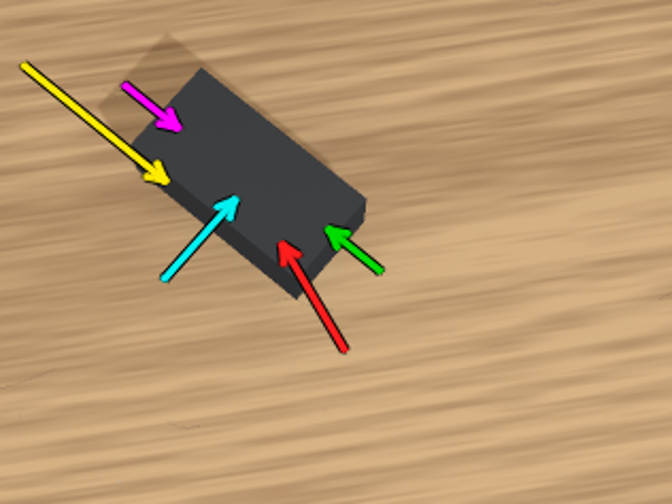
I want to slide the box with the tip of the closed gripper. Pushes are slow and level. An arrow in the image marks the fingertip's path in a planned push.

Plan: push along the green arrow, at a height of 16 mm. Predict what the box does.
It slides along with almost no turn.
